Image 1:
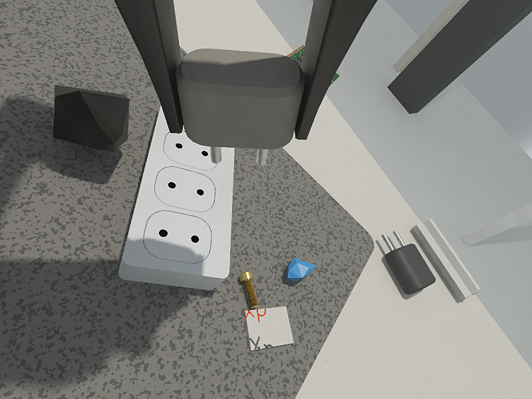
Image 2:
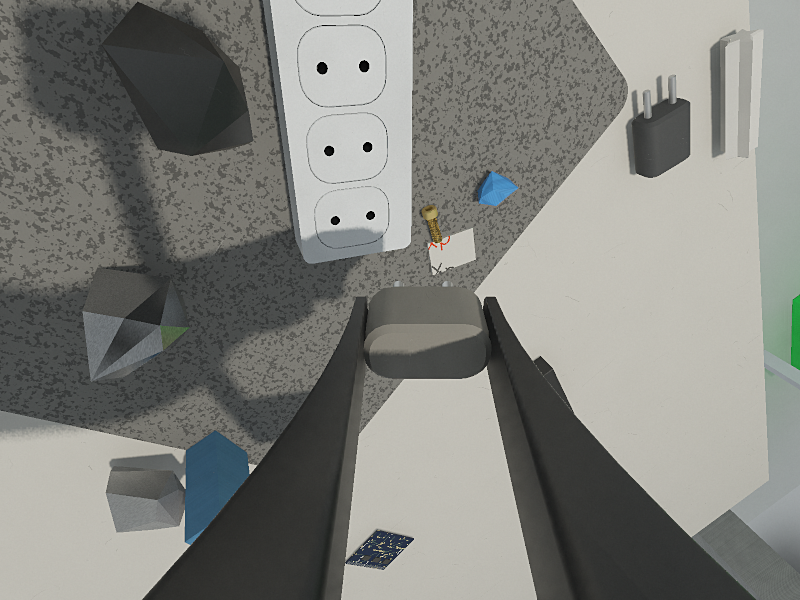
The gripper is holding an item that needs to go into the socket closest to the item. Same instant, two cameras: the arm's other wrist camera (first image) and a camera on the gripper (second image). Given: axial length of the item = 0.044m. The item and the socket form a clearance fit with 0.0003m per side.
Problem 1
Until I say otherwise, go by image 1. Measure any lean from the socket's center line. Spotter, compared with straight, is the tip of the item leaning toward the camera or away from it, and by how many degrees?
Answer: Away from the camera, 8°
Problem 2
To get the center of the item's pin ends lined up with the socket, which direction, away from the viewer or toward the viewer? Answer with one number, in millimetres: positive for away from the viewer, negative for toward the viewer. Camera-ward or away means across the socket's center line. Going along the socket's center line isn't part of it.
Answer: -2.7
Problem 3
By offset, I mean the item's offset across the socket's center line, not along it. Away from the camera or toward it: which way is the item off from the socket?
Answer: away
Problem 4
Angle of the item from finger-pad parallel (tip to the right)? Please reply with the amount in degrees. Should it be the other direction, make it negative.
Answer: 0
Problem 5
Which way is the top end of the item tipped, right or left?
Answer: It's tipped left.
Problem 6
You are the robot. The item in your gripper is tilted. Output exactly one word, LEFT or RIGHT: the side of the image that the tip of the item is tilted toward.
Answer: RIGHT
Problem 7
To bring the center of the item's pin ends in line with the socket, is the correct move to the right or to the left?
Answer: Left
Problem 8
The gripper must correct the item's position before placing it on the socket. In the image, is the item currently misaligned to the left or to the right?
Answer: To the right
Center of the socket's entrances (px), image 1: (179, 236)
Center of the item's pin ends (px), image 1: (238, 161)
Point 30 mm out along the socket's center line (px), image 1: (193, 212)
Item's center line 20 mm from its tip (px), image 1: (240, 125)
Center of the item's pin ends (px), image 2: (423, 285)
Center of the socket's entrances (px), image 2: (353, 218)
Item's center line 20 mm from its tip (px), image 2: (424, 313)
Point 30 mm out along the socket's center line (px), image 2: (370, 240)
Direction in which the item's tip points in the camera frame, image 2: [0.01, -0.54, 0.84]
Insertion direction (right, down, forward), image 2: [-0.35, -0.50, 0.79]
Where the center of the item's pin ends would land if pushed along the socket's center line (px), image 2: (365, 215)
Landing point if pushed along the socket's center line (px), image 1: (190, 237)
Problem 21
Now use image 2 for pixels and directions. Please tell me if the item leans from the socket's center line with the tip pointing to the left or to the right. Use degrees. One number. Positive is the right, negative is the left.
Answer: +21
